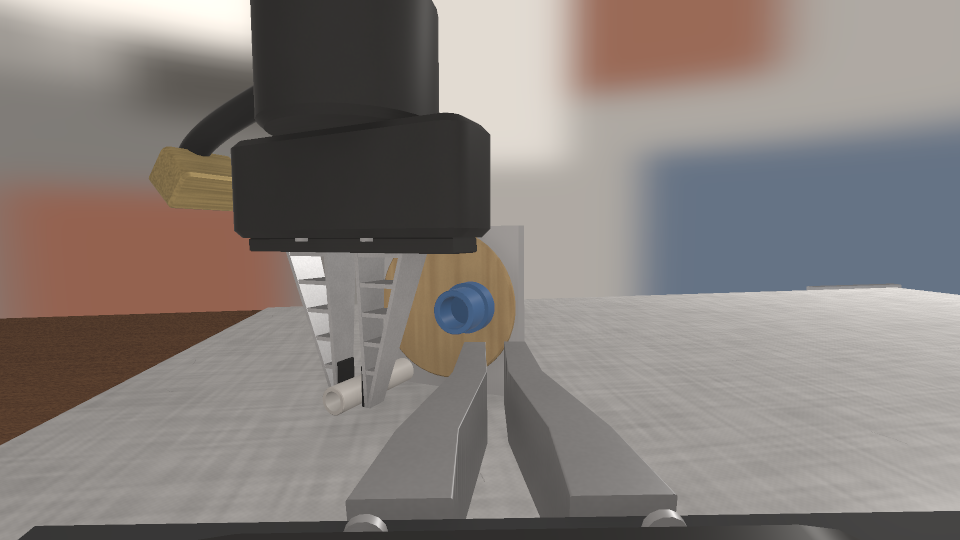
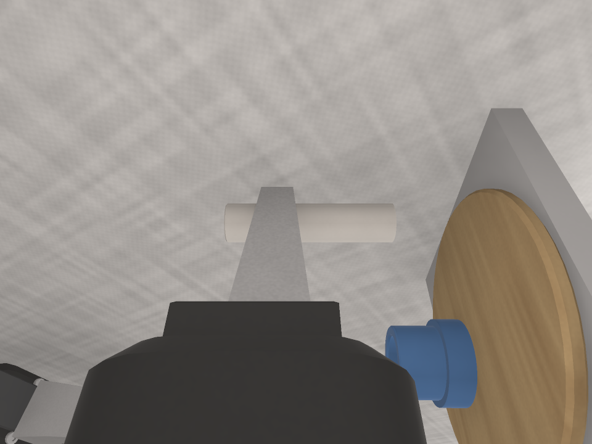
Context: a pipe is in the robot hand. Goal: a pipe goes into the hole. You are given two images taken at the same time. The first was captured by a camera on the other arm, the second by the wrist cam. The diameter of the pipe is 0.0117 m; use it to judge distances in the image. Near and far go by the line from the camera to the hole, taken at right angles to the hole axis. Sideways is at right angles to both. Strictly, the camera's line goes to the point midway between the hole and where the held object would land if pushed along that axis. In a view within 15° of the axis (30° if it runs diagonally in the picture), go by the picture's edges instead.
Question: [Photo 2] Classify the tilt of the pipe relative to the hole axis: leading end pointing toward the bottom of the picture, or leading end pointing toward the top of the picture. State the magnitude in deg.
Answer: 0°
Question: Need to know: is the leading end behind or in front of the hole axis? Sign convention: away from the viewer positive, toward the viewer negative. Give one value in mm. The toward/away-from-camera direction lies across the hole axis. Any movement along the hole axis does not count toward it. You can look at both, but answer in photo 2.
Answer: -7
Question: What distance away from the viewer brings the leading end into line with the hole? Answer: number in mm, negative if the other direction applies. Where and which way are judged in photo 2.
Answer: 7
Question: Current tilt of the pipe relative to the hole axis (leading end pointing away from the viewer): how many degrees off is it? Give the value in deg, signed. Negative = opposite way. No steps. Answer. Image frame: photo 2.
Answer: 1
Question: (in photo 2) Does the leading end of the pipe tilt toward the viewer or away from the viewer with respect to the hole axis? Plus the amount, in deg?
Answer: away, 1°
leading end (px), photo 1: [403, 369]
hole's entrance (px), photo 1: [453, 312]
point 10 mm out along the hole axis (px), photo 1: [442, 316]
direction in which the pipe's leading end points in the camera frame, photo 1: [0.43, -0.07, 0.90]
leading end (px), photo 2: [391, 222]
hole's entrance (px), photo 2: [391, 361]
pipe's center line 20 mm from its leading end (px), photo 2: [325, 222]
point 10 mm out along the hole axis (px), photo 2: [358, 361]
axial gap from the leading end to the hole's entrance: 0 mm
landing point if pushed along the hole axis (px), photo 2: [392, 222]
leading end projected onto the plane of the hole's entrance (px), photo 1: [404, 369]
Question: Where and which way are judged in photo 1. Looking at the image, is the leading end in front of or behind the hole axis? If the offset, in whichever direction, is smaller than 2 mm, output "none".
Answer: behind
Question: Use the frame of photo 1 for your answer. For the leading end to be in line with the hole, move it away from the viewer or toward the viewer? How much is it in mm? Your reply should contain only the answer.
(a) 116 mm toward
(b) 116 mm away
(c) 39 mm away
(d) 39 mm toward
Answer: d
